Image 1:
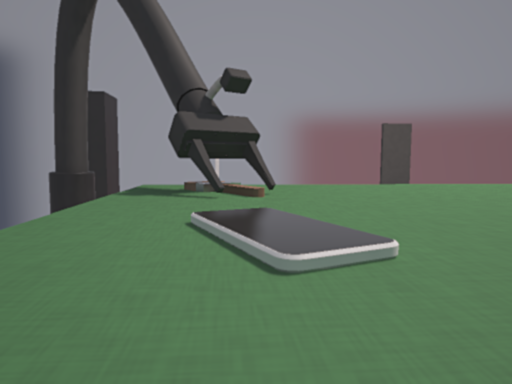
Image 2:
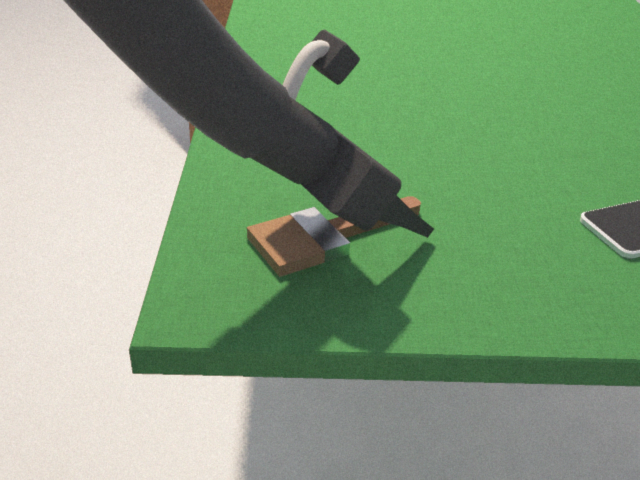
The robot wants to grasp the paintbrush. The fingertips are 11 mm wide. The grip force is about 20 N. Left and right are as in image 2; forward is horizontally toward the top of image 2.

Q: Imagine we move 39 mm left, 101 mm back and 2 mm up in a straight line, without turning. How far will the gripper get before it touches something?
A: About 39 mm
